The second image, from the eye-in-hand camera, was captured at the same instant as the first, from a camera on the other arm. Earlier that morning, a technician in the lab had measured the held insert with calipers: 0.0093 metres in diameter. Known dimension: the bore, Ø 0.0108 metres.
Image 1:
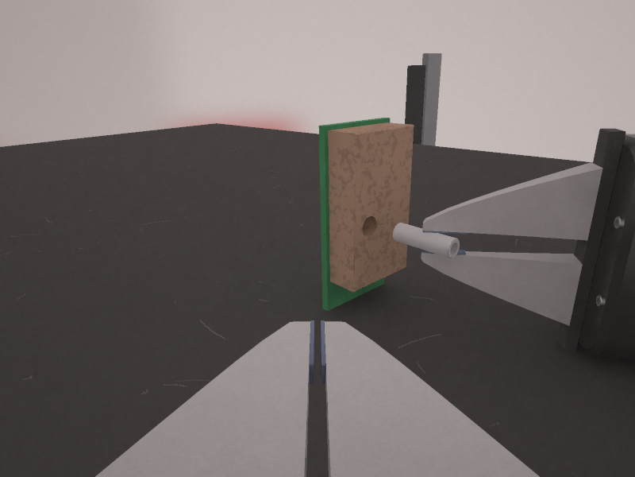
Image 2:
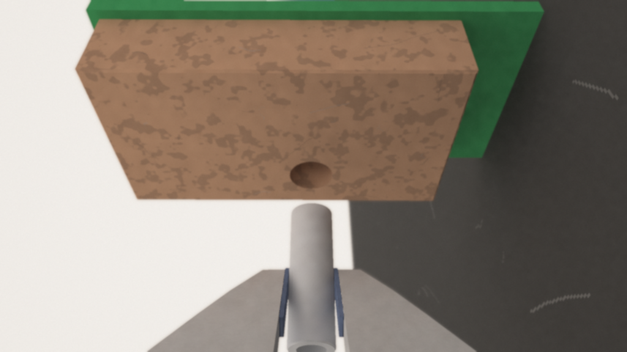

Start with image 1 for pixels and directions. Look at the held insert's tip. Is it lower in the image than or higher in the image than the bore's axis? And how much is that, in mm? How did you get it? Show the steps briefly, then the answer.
Tip at x=398, y=231, bore at x=369, y=226
Gap along the axis ≈ 15.1 mm
Pushed straight in, it lands at x=375, y=224
Its miss has a component of 3.5 px toward the top of the picture
Scale that way ≈ 1.97 px/mm
Offset = 3.5 / 1.97 = 1.8 mm
Answer: higher, 1.8 mm
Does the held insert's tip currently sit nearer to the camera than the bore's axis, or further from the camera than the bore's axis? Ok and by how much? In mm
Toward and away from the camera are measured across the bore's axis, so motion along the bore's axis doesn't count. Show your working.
Image 1: tip at x=398, y=231, bore at x=369, y=226
Image 2: tip at x=311, y=214, bore at x=311, y=175
Let g be the gap along the axis, d the offset away from image 1's camera, and s the offset downward in image 1
s ≈ -1.8 mm
In image 1 it looks 14.3 mm out along the axis: 0.78 g + 0.63 d = 14.3
In image 2 it looks 8.9 mm out along the axis: 0.77 g - 0.57 d + 0.27 s = 8.9
Solving: g = 15.1 mm, d = 4.0 mm
Answer: further, 4.0 mm
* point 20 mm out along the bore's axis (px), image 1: x=401, y=236
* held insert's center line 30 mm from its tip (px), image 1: x=453, y=248
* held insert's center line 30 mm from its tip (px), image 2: x=311, y=347
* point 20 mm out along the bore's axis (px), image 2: x=311, y=243
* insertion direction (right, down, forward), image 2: [0.00, -0.78, 0.63]
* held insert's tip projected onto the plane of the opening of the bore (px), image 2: x=311, y=164
